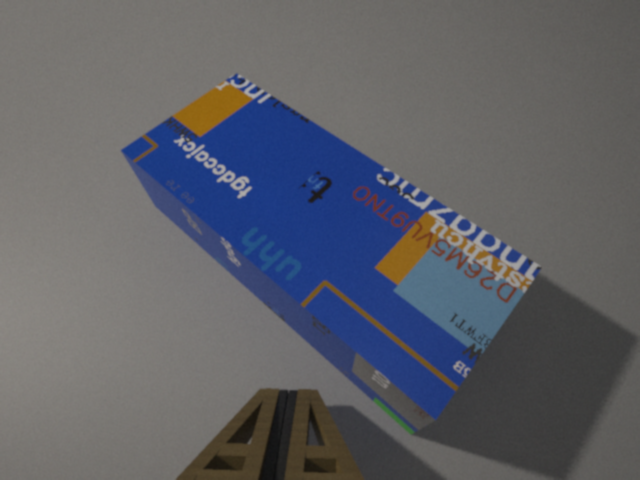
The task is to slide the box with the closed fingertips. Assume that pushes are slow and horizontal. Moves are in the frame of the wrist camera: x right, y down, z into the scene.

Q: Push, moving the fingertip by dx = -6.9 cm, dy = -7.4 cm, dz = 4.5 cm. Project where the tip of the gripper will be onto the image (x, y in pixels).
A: (109, 149)

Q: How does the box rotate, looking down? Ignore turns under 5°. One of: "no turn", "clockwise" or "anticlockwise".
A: no turn
